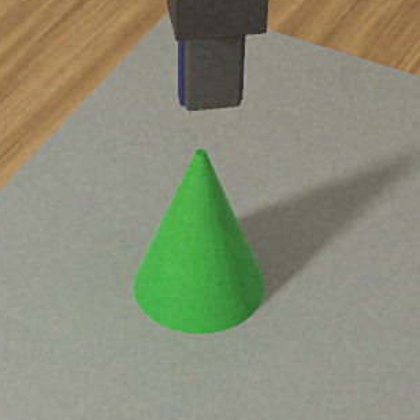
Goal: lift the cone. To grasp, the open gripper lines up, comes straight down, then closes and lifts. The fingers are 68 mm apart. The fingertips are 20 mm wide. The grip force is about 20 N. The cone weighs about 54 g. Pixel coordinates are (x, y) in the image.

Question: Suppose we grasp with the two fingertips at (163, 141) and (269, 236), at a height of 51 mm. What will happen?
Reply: It's held firmly, and lifts cleanly.
